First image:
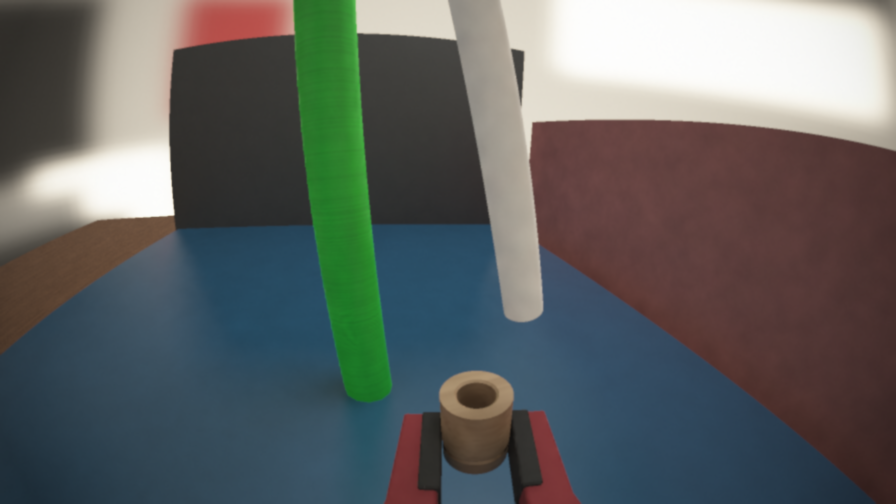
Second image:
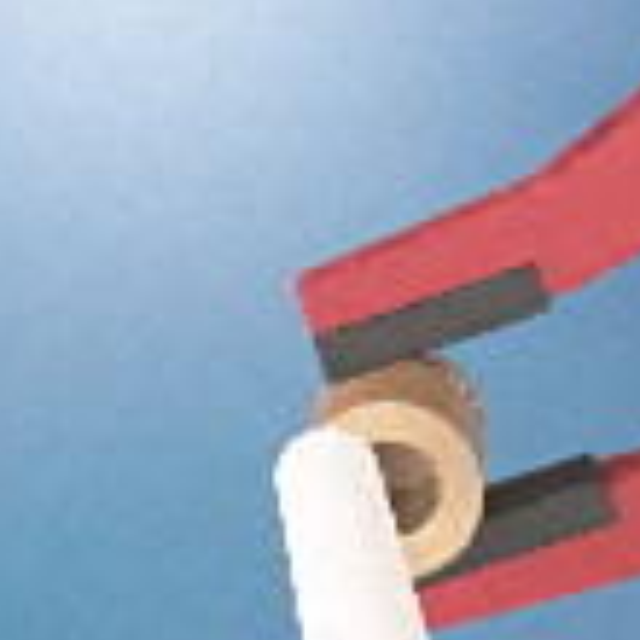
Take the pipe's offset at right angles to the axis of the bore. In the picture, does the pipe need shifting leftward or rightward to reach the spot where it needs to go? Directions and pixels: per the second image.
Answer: It needs shifting rightward.
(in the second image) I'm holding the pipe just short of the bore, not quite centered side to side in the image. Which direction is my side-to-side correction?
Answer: Rightward.
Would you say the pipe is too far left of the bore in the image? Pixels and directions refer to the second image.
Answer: Yes
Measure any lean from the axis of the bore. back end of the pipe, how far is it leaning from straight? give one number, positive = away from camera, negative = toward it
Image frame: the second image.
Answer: +5°
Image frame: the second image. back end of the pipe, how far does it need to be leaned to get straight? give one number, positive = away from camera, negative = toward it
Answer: -5°
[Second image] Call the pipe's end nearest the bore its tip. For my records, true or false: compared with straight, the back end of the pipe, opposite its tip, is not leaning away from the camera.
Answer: False
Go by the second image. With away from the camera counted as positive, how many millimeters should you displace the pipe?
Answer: 8.5 mm
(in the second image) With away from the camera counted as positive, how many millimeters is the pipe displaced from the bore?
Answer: -8.5 mm
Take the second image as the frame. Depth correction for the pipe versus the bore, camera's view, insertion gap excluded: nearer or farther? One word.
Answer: farther
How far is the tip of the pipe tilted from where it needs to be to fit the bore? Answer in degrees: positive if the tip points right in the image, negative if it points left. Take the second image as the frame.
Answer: -11°
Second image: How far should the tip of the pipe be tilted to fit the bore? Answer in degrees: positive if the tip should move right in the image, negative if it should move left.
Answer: +11°
